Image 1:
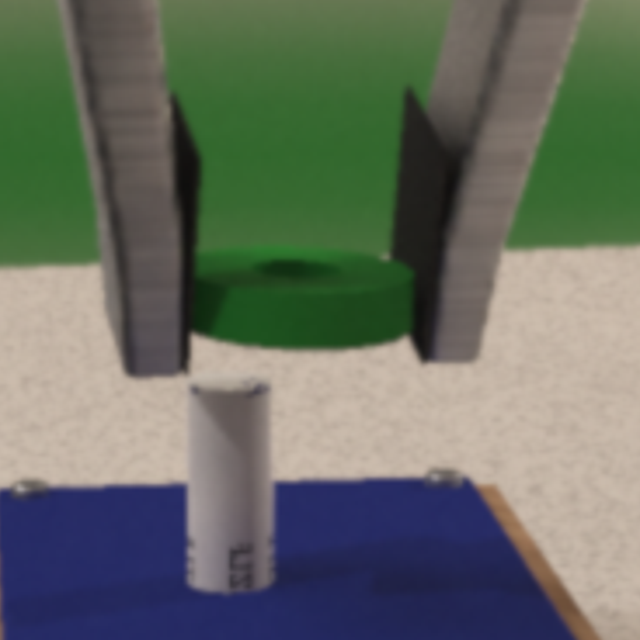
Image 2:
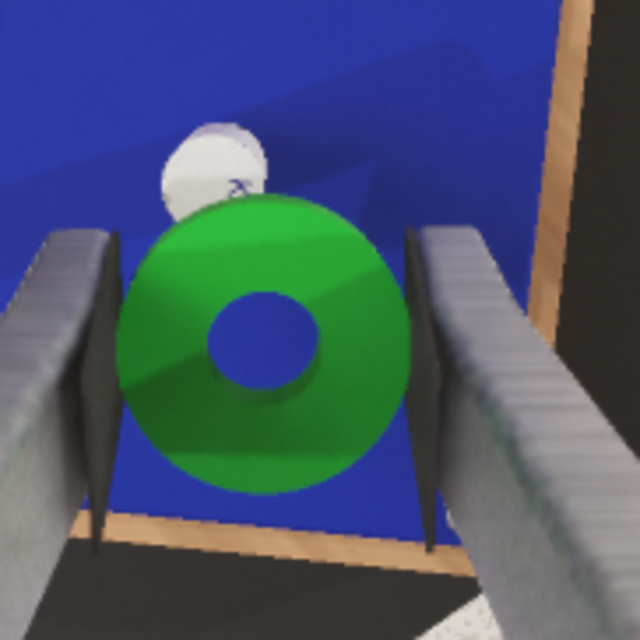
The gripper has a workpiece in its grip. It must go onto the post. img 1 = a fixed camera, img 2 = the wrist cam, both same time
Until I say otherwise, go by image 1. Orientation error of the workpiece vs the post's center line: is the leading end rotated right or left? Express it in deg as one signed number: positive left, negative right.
2
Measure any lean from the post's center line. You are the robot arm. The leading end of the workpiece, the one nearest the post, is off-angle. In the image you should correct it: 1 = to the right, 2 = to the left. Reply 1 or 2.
1
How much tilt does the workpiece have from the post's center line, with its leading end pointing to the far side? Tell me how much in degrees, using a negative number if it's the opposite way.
1
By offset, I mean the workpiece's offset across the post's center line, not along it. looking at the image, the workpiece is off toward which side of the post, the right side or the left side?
the right side
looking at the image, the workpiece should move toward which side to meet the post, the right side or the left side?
the left side
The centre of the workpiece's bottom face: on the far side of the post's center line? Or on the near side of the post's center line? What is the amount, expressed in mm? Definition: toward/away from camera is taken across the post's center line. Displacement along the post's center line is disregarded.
Near side, 14.4 mm
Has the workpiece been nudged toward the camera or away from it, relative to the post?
Toward it
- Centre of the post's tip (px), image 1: (229, 380)
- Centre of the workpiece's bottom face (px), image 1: (293, 325)
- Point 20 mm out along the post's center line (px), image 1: (228, 242)
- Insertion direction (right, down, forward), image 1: [0.00, 0.99, 0.10]
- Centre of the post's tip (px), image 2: (213, 185)
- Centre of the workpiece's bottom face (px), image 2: (262, 334)
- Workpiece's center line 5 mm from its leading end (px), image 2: (263, 343)
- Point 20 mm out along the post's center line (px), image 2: (205, 202)
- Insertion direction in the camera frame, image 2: [0.00, -0.06, 1.00]
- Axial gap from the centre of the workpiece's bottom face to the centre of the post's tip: 11.0 mm
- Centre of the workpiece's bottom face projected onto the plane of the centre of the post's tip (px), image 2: (263, 317)
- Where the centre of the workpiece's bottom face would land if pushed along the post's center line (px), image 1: (293, 403)
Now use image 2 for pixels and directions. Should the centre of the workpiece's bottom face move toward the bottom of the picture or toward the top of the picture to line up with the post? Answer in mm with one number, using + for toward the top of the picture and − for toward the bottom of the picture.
15.9
